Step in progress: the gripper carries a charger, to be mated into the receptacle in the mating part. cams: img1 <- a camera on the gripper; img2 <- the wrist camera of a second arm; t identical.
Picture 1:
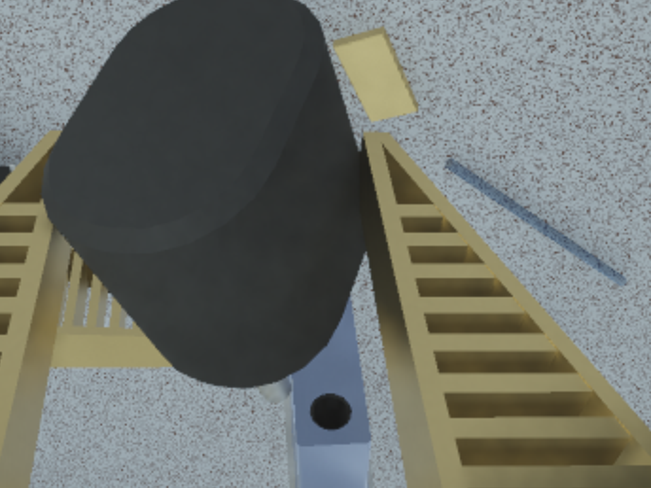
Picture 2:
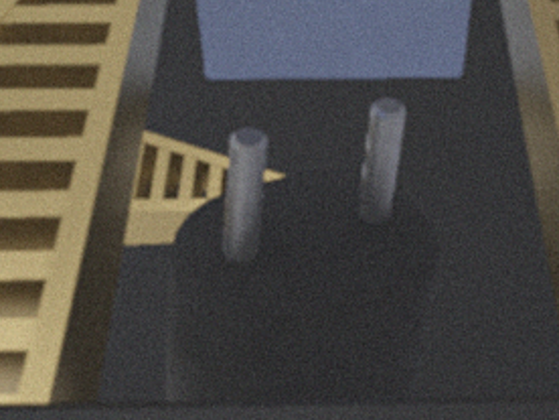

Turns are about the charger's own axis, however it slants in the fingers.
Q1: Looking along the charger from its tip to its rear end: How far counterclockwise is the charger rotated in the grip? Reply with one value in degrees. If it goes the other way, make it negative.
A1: +24

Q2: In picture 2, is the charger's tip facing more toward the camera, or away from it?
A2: Toward
